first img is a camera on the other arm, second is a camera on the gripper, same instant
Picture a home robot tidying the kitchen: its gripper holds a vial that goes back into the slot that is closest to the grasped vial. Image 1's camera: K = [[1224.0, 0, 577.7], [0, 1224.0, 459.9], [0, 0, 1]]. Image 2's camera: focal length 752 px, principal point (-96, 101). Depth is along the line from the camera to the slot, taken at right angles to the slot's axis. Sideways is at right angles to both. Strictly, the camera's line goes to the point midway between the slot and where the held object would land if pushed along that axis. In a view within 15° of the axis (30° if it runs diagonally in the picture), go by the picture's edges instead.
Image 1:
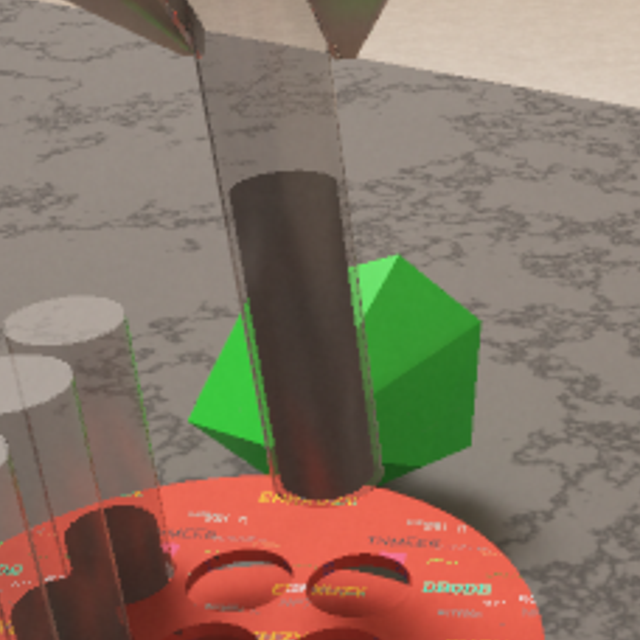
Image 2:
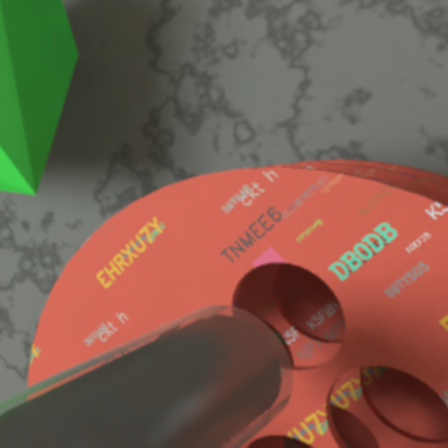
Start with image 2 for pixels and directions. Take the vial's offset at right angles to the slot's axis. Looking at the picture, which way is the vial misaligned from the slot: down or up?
Down

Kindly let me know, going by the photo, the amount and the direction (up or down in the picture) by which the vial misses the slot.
Down, 3 mm

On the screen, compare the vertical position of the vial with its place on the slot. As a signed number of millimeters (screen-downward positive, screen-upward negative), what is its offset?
+3 mm

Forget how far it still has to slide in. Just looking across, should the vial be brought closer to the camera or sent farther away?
closer

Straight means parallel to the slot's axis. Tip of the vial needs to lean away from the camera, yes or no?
Yes

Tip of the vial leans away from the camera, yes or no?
No
